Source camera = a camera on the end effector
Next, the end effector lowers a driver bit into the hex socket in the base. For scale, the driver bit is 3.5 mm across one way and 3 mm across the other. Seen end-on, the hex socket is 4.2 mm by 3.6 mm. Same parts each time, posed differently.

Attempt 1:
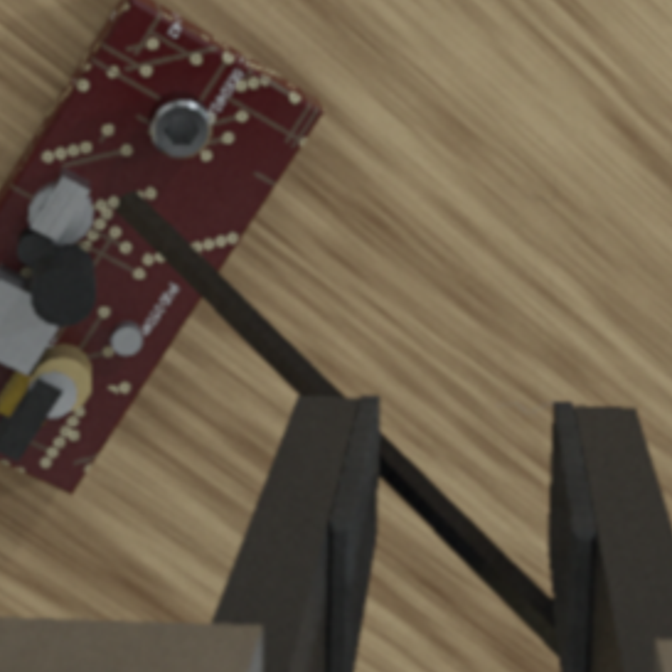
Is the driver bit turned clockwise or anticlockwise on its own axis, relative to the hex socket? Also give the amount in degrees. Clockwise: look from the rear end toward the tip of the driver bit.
14° anticlockwise

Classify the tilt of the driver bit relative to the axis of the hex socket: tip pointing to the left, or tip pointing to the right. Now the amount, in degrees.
23° left

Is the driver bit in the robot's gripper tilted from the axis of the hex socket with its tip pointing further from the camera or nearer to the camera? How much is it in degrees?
20° nearer

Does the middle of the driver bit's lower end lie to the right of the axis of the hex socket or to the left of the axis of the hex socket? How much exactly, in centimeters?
0.8 cm left

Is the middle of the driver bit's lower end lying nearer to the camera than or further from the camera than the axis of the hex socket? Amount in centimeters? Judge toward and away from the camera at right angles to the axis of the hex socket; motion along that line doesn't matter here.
0.3 cm further

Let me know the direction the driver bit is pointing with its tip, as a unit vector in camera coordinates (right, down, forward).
[-0.63, -0.46, 0.62]

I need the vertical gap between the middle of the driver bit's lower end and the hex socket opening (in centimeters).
1.3

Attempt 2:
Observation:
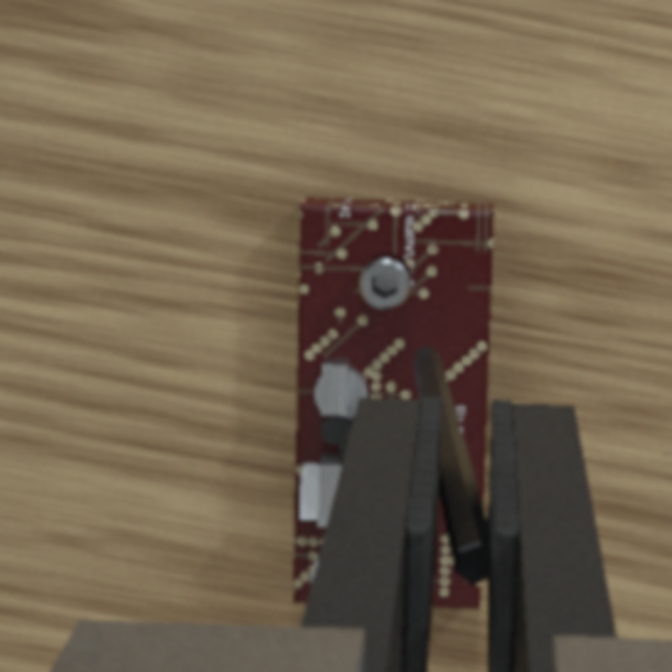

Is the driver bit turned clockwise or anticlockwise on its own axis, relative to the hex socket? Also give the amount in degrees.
8° clockwise

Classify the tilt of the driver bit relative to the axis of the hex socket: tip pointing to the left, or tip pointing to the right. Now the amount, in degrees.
5° left

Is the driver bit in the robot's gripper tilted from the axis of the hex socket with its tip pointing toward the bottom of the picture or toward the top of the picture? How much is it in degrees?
4° down

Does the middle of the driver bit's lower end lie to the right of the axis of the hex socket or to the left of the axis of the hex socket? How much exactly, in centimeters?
0.7 cm right

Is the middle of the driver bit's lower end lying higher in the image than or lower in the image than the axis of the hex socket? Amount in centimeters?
0.3 cm lower

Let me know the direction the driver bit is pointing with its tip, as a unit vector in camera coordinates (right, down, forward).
[-0.08, -0.06, 1.00]

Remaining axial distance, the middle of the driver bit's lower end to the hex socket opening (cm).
Can't tell exactly from nearly end-on: probably 1.6 to 4 cm. A look from the side would settle it.

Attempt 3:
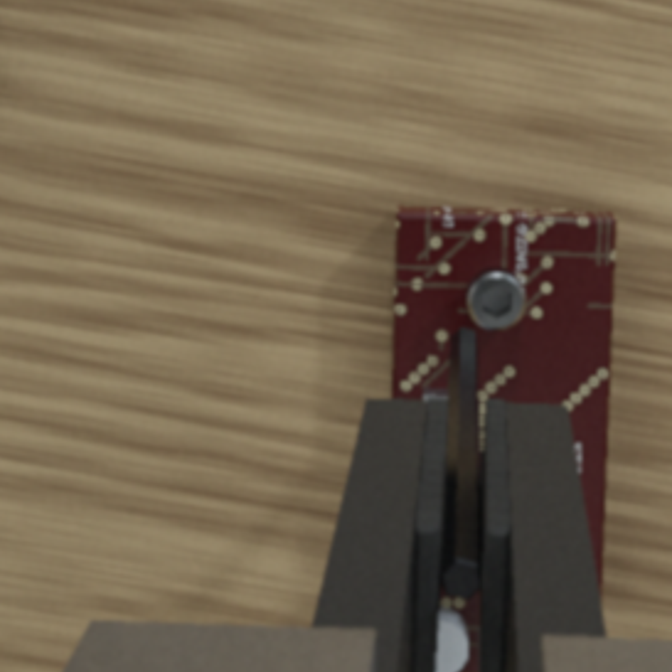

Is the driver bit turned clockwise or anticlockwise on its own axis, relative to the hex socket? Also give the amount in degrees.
17° anticlockwise

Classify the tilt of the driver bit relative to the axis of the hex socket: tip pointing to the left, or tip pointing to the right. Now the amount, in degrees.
2° right

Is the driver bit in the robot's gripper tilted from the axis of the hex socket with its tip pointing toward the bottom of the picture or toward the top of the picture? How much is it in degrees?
2° up

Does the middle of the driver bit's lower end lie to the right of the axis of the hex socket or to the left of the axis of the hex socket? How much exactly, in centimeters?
0.4 cm left

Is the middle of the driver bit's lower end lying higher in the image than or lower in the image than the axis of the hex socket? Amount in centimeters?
0.5 cm lower

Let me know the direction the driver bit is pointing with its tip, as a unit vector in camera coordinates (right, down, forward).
[0.00, -0.11, 0.99]

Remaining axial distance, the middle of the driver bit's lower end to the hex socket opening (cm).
Can't tell exactly from nearly end-on: probably 0 to 1 cm. A look from the side would settle it.

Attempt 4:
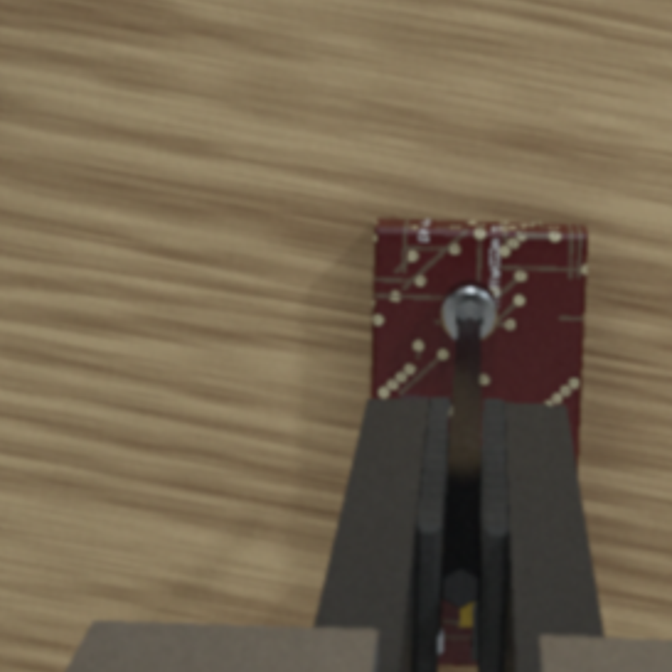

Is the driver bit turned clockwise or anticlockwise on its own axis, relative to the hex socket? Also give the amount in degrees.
0°

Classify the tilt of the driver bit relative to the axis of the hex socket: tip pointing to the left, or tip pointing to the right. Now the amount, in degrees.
0°

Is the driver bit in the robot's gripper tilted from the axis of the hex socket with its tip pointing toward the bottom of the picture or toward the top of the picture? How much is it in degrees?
0°

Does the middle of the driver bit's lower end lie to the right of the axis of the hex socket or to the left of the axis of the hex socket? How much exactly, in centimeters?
0.0 cm

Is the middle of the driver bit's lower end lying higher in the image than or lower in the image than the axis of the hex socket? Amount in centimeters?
0.0 cm

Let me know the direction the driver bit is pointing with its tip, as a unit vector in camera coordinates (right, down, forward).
[0.01, -0.13, 0.99]

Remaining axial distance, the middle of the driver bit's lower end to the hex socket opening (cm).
Can't tell exactly from nearly end-on: probably 0 to 1.7 cm. A look from the side would settle it.

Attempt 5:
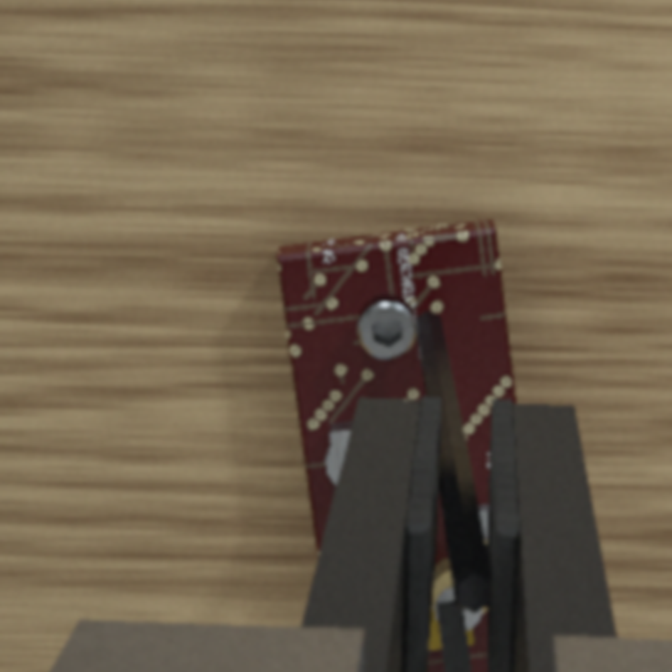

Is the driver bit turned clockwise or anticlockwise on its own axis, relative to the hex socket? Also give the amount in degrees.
6° clockwise

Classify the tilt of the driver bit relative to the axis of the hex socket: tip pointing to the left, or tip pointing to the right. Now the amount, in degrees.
1° left

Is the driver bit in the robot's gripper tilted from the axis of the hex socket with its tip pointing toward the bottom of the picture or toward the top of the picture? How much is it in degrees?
2° up

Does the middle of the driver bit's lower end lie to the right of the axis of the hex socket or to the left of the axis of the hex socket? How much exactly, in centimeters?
0.5 cm right

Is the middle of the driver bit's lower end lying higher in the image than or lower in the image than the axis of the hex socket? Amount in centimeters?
0.1 cm higher

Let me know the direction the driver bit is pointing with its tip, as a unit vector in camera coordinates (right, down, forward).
[-0.07, -0.15, 0.99]

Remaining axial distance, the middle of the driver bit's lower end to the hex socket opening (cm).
Can't tell exactly from nearly end-on: probably 0 to 1 cm. A look from the side would settle it.
